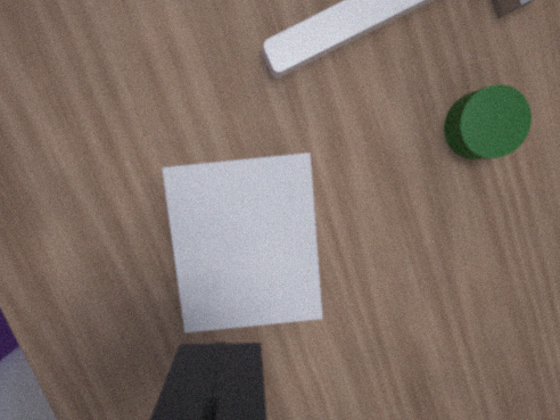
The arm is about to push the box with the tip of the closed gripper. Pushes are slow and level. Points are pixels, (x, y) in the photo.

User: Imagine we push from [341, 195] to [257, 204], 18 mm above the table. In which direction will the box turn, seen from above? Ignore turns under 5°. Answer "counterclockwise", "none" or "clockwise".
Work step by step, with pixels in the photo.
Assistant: In the photo, it goes mostly left.
The center of mass is at [245, 242].
The push's line passes above the center of mass.
Pushing left, above the center of mass, turns it counterclockwise.
Answer: counterclockwise
